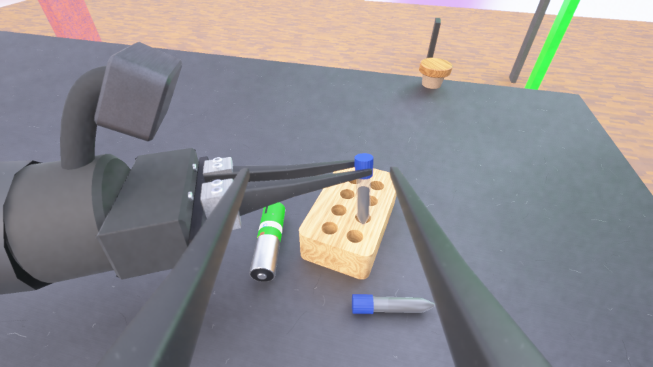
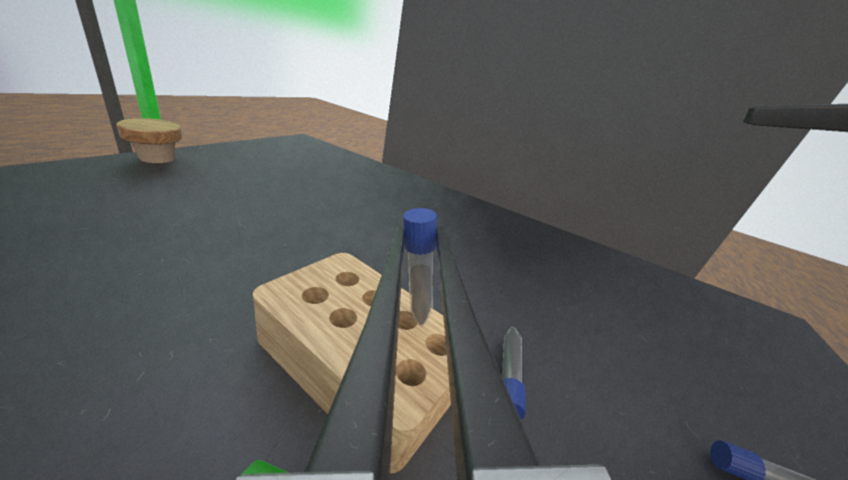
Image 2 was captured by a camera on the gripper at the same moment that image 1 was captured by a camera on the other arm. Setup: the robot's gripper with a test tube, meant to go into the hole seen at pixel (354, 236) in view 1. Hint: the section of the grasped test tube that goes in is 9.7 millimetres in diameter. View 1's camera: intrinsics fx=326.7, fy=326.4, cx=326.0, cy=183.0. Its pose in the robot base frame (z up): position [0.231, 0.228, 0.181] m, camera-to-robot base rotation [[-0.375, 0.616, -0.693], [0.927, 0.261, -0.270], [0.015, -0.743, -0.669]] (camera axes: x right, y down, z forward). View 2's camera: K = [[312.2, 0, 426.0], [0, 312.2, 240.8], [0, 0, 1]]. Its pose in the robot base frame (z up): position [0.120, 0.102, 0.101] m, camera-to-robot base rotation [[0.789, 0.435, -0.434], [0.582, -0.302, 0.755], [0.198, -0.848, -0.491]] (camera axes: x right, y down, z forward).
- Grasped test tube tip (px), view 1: (363, 224)
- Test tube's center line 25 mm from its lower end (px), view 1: (363, 195)
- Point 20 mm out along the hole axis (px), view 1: (357, 217)
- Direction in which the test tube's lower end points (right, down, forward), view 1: [0.05, 0.86, 0.52]
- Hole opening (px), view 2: (438, 344)
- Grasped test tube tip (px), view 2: (421, 324)
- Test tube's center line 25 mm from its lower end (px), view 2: (420, 280)
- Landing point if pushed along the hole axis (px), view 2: (420, 326)
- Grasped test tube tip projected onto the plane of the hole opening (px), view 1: (362, 225)

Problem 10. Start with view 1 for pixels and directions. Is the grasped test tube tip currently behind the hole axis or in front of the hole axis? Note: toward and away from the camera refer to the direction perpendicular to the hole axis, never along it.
Behind

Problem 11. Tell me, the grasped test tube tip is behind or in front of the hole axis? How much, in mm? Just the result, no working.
10.9 mm behind

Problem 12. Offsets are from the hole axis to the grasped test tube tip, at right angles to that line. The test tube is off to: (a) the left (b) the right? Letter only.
b

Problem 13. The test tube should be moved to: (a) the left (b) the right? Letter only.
a

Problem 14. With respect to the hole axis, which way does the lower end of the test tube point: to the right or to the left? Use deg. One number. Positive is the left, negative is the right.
-5

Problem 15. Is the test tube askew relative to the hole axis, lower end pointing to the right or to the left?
Right

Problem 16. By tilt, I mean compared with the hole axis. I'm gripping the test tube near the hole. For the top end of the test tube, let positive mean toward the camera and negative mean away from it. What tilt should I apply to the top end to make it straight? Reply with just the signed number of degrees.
10

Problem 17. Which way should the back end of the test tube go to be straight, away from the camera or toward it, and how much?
Toward the camera, 10 degrees.
